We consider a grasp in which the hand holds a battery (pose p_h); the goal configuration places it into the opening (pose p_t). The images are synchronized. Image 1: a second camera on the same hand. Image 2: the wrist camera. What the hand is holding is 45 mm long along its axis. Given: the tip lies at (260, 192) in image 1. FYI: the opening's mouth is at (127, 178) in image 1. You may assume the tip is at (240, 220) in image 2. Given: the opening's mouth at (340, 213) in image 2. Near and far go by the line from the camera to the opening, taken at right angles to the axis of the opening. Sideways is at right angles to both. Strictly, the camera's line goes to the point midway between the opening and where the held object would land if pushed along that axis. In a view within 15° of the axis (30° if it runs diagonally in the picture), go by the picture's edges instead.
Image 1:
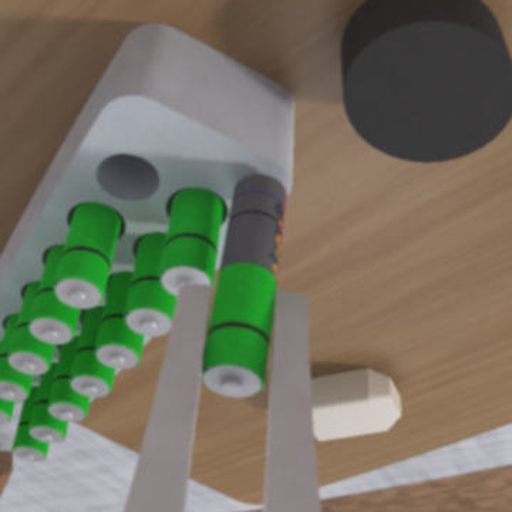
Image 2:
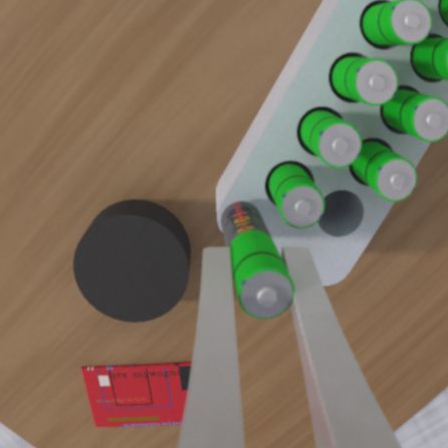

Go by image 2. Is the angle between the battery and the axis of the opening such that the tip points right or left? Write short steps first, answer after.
Tip at (240, 220)
30 mm back along its center line: (256, 265)
If it were straight, that would be at (249, 265)
The difference has a component of 6.7 px right
At about 4.88 px/mm, that's 6.7 / 4.88 = 1.4 mm
Its back end leans asin(1.4 / 30) = 3° that way, so its tip points left
Answer: Left
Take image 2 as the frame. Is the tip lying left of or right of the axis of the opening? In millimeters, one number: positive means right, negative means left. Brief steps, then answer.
Tip at (240, 220), opening at (340, 213)
Gap along the axis ≈ 2.2 mm
Pushed straight in, it lands at (240, 217)
Its miss has a component of 92.0 px left
Scale that way ≈ 3.8 px/mm
Offset = 92.0 / 3.8 = 24.2 mm
Answer: -24.2
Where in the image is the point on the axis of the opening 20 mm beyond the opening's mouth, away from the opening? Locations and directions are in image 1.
(109, 251)
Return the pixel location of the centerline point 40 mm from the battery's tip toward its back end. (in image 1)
(235, 361)
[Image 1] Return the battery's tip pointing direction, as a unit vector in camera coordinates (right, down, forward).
[0.13, -0.82, 0.55]
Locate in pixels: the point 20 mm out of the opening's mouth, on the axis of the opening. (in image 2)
(360, 239)
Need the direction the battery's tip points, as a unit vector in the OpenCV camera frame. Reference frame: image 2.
[-0.05, -0.25, 0.97]
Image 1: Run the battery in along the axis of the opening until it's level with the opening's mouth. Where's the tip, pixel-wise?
(261, 184)
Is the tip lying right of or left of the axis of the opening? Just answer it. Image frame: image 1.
Right
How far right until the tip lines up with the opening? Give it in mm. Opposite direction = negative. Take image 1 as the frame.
-26.5
